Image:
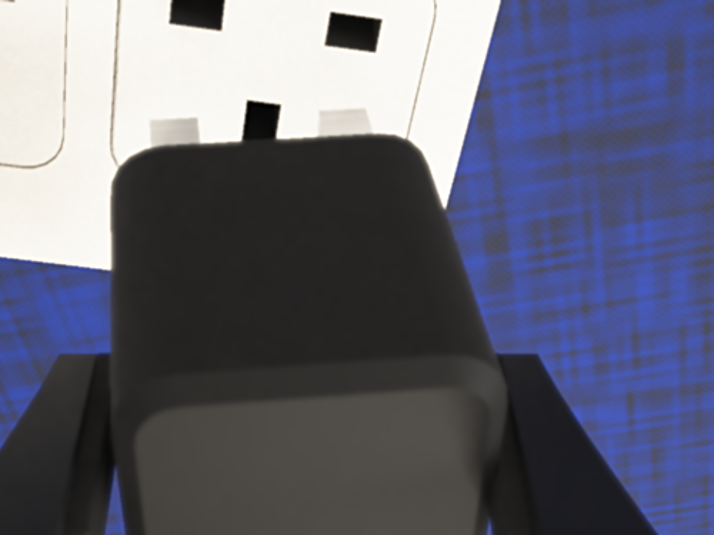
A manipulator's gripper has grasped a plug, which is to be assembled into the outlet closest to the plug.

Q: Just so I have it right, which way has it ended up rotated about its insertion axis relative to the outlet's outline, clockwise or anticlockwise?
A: Anticlockwise

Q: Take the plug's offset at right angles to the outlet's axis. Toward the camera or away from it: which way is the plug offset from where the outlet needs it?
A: Away

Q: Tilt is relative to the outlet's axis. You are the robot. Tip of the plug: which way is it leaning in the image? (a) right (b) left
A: b

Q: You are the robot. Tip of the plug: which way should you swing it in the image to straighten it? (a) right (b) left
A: a
